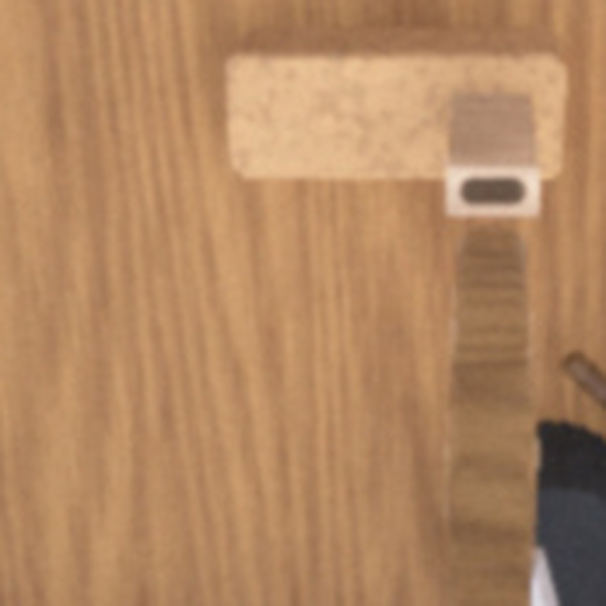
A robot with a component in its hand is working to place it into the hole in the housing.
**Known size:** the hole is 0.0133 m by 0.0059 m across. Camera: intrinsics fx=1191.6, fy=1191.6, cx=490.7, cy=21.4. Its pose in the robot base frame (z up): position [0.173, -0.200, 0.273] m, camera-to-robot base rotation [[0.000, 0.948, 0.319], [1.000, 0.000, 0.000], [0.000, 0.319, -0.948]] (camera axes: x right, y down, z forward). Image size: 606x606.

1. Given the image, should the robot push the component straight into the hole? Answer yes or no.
Yes. It's lined up and straight, so push it straight in.
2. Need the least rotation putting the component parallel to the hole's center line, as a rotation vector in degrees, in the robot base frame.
[0, 0, 0]
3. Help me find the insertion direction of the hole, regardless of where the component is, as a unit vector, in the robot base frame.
[0.00, 0.00, -1.00]
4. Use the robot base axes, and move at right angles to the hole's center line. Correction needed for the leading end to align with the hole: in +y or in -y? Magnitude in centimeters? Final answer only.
0.0 cm
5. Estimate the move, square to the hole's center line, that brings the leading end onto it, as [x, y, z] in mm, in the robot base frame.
[-0.1, 0.3, 0.0]
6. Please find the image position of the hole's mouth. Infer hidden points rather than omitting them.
(492, 191)
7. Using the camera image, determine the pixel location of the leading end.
(491, 233)
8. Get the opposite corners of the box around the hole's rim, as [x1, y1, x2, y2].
[458, 177, 526, 204]
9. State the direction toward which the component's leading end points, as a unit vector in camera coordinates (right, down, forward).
[0.00, -0.32, 0.95]
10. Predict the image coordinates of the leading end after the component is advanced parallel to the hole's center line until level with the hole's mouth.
(491, 191)
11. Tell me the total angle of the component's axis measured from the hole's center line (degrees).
0°
